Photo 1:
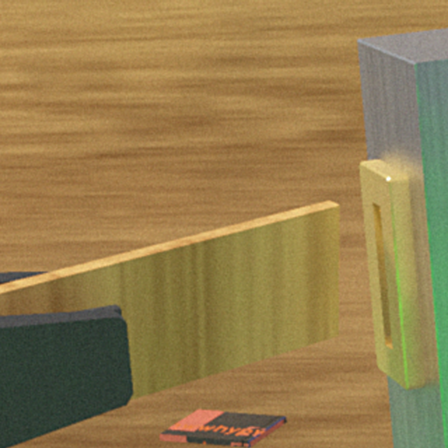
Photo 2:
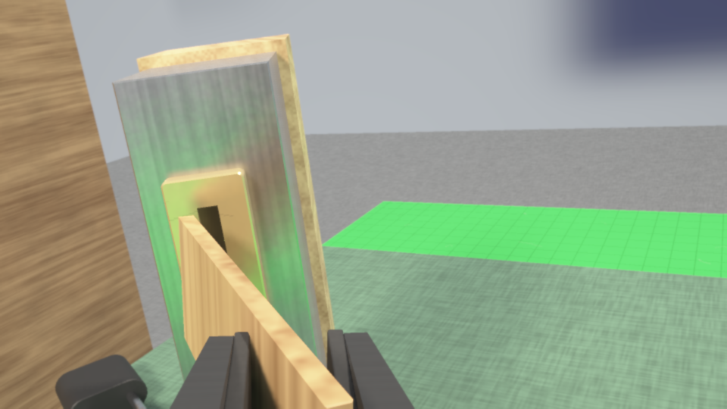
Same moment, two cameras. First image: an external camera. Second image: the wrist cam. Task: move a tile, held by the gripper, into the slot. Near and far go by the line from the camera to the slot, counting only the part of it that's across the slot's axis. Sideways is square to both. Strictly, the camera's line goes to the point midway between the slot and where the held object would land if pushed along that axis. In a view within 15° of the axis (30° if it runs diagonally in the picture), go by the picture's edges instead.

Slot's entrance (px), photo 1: (382, 276)
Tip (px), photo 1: (334, 269)
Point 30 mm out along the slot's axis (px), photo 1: (235, 300)
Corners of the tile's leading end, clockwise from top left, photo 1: (329, 200), (340, 205), (339, 335), (329, 330)
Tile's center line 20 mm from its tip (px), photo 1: (253, 291)
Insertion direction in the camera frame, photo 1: [0.91, -0.19, 0.36]
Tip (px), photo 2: (188, 277)
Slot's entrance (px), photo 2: (219, 266)
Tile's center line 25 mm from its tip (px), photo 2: (214, 319)
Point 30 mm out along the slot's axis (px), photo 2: (198, 326)
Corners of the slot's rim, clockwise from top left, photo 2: (196, 208), (217, 205), (241, 321), (221, 324)
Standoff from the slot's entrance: 8.1 mm
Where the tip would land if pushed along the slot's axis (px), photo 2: (194, 263)
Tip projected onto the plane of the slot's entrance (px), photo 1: (373, 262)
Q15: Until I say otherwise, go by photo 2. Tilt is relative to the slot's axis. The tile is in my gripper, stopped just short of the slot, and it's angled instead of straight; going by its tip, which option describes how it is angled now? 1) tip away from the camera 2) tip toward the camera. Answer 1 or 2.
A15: 1
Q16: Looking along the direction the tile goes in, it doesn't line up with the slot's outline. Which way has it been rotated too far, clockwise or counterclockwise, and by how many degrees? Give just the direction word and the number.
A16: clockwise 9
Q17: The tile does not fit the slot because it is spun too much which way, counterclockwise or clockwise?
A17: clockwise
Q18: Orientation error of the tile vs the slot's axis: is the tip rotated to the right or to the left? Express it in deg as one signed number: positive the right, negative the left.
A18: -18
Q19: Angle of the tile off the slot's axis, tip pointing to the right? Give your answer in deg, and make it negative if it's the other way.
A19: -18
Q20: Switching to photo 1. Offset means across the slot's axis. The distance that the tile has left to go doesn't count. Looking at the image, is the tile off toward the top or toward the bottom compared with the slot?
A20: It's off toward the top of the image.
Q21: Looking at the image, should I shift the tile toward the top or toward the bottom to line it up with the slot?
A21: Shift it toward the bottom of the image.
